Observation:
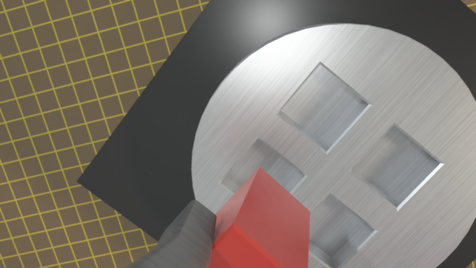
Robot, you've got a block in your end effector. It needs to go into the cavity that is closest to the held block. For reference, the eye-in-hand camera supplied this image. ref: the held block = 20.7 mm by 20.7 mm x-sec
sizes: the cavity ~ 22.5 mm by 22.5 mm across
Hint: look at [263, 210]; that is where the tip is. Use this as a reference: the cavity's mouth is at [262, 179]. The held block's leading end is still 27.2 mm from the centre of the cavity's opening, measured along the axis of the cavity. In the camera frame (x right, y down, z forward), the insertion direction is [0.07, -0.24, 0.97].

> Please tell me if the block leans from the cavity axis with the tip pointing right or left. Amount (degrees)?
Right, 6.0°

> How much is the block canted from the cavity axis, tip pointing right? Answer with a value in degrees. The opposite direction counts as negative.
+6.0

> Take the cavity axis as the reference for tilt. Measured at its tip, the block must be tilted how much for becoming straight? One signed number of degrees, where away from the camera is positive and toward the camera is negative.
-2.7°

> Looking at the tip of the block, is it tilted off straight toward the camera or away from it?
Away

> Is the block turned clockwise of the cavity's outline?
Yes.

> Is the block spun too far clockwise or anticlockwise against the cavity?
clockwise

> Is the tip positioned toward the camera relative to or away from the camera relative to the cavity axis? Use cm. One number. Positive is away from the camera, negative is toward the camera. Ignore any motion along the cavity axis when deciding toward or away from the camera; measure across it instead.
0.0
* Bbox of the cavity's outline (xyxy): [220, 138, 305, 219]
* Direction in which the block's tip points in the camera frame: [0.17, -0.19, 0.97]
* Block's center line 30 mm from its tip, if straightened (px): [261, 260]
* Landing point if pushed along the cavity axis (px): [263, 180]
